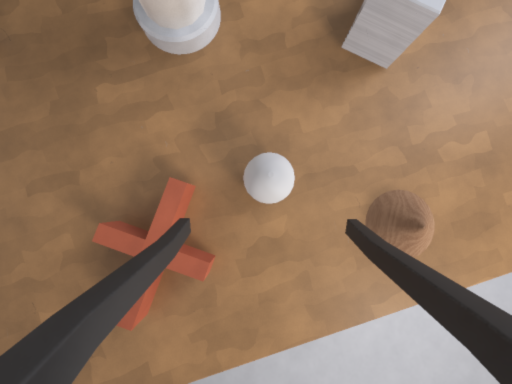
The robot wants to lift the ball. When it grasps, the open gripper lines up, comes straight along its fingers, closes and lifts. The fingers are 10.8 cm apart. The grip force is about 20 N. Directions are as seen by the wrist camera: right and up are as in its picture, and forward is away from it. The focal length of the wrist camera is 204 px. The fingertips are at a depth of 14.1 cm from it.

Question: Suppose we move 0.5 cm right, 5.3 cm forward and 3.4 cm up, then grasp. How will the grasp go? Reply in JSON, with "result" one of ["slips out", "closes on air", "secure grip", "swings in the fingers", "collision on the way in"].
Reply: {"result": "secure grip"}
